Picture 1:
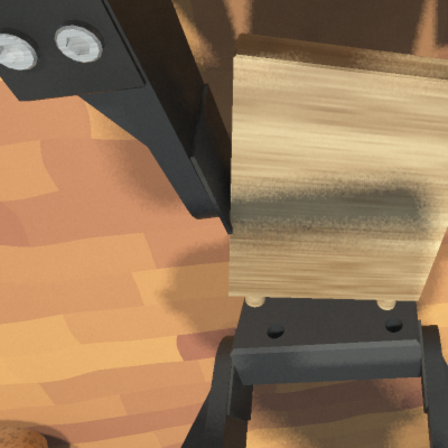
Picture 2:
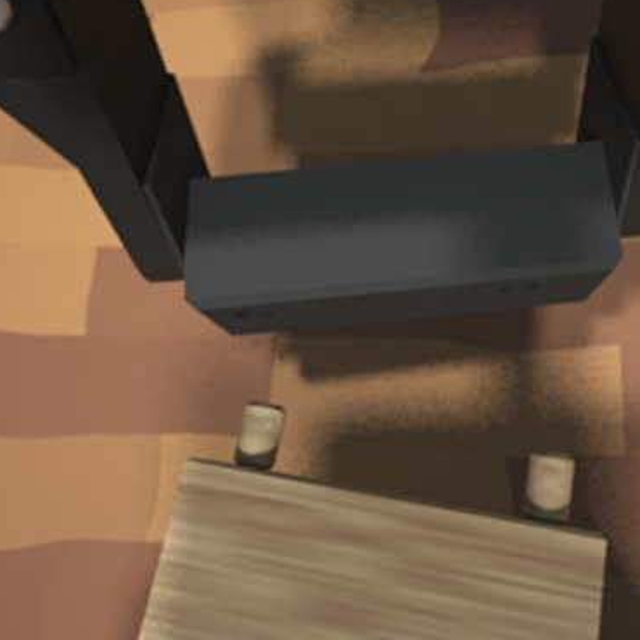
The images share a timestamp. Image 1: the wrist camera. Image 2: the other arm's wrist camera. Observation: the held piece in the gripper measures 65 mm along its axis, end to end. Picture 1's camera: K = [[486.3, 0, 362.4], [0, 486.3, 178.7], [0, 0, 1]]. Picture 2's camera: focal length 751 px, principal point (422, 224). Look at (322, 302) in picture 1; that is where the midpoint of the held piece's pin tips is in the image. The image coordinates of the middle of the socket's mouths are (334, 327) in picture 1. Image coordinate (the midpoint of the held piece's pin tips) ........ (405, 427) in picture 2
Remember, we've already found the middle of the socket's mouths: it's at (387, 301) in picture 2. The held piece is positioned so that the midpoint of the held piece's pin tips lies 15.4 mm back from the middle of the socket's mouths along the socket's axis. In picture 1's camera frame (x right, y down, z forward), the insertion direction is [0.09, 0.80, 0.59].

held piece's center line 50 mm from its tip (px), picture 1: (356, 134)
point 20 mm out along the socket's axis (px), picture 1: (324, 278)
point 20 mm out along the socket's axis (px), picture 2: (401, 472)
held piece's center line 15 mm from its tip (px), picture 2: (379, 573)
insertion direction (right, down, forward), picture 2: [-0.10, -0.94, 0.31]
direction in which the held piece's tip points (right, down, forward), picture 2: [0.17, -0.93, 0.32]
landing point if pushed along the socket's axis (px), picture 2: (393, 293)
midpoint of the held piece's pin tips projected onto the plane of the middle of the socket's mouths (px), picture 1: (330, 339)
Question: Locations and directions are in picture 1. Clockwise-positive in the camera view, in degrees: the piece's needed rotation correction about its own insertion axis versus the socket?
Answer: 7°
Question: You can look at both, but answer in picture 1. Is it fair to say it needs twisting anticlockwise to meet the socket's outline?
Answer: No
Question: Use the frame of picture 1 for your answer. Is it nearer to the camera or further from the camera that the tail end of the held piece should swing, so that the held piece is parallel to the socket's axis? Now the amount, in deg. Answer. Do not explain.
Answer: further, 4°
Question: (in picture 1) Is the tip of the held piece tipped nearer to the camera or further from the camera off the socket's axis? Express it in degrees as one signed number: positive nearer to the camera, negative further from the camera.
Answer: -4
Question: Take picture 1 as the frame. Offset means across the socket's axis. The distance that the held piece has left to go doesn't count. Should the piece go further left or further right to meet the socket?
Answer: right
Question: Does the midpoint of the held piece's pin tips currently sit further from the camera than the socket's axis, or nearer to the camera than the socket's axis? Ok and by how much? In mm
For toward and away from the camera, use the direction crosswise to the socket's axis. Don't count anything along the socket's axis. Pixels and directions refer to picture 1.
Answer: nearer, 3.3 mm
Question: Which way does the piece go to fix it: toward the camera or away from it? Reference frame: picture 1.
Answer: Away from the camera, 3.3 mm.
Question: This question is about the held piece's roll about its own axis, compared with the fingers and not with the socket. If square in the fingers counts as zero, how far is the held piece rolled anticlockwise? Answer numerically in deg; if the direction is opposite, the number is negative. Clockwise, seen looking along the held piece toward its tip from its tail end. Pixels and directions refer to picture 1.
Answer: 1
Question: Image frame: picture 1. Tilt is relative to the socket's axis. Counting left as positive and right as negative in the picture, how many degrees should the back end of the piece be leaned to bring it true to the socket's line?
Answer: 15°
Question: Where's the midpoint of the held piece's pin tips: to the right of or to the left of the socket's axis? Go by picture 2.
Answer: right
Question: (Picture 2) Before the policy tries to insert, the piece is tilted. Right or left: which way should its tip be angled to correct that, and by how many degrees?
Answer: Left, 16 degrees
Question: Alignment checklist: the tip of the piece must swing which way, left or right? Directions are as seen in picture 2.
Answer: left
